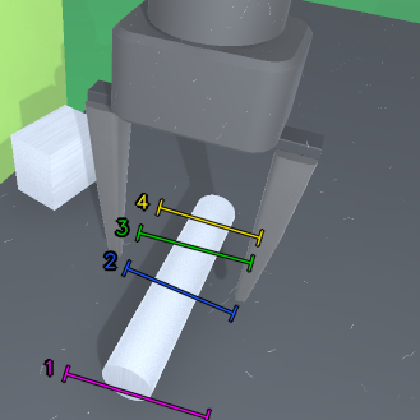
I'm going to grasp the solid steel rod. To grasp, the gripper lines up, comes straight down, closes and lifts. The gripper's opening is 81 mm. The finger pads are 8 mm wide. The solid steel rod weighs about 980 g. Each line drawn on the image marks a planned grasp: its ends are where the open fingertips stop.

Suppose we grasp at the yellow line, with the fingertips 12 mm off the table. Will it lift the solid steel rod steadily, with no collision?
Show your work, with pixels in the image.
Open fingertips: (159, 207) and (259, 237)
Way in: clear.
The fingers overlap it by 19 mm from their tips.
Width at the pads: 30 mm
Once gripped, the pads press on it head-on.
Weight: about 980 g
Center of mass: (178, 283), 73 mm horizontally from the middle of where it's gripped
That's more twist than the pads can resist.
Answer: No.
